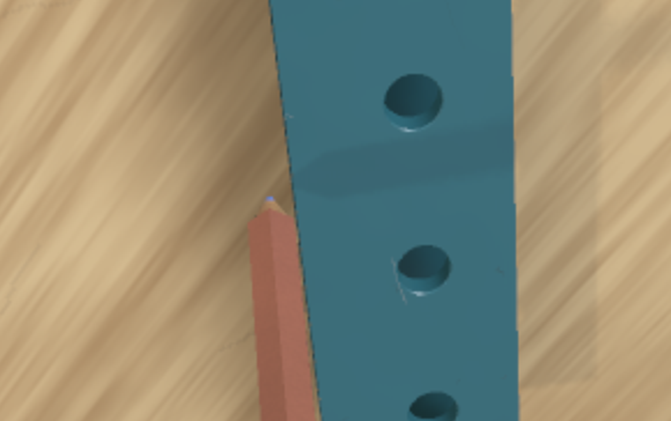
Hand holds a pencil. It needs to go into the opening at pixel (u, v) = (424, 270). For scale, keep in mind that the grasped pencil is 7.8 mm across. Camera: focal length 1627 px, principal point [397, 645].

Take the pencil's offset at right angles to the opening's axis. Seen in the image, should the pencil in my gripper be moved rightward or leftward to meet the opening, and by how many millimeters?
Rightward, 21 mm
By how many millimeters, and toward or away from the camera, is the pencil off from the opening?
20 mm toward the camera.
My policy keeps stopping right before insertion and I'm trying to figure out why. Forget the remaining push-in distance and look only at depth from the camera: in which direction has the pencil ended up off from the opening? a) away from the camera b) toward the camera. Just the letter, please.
b
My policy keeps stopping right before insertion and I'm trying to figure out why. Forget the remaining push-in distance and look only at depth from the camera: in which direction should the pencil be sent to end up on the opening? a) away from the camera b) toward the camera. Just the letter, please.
a
